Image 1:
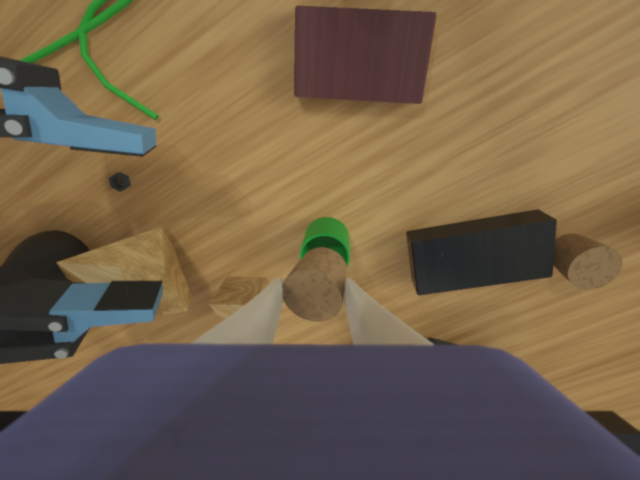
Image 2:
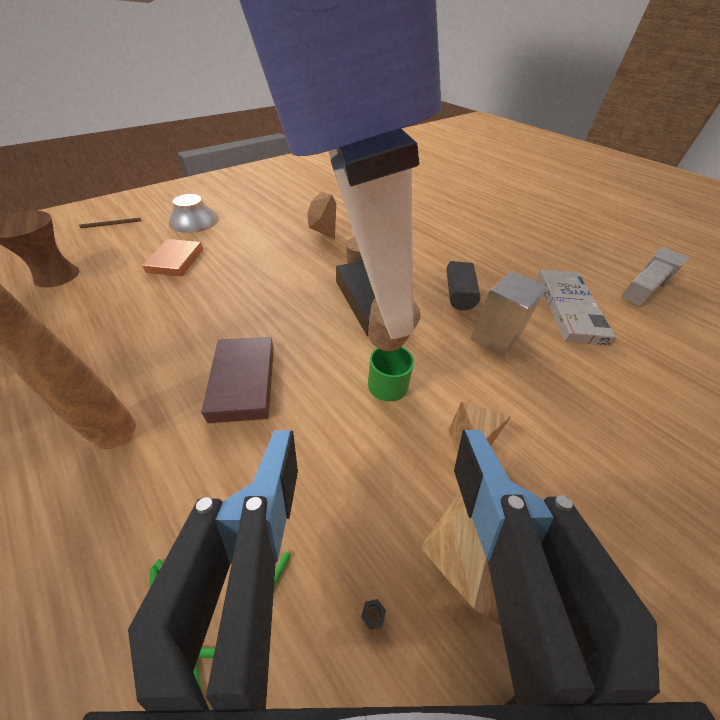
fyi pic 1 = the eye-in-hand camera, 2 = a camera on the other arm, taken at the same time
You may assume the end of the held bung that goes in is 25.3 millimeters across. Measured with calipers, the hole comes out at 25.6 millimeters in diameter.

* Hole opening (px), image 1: x=324, y=257
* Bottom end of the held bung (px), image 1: x=324, y=267
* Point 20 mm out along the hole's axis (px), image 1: x=322, y=275
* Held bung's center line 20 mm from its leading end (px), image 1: x=313, y=292
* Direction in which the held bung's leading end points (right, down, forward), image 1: [0.25, -0.46, 0.85]
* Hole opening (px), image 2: x=392, y=359
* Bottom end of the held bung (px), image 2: x=386, y=335
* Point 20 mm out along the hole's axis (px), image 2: x=395, y=337
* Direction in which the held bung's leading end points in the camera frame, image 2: [-0.15, 0.51, 0.84]
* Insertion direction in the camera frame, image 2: [-0.04, 0.66, 0.75]
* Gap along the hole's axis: 21.5 mm
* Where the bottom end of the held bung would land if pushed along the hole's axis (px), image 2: x=383, y=359
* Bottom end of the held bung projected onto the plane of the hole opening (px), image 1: x=326, y=248
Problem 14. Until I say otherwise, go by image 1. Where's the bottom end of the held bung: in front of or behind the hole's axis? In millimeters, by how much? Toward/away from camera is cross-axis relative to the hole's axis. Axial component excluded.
In front, 5.4 mm
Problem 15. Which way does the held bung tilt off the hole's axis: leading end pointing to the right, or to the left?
Right
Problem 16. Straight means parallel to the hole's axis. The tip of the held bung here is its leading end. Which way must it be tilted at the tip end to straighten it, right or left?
left
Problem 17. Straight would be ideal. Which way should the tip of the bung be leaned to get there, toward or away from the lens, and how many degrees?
Away from the lens, 6.1°
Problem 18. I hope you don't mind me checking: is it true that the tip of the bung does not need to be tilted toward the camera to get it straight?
Yes
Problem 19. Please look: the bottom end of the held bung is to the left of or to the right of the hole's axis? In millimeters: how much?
Right, 0.5 mm
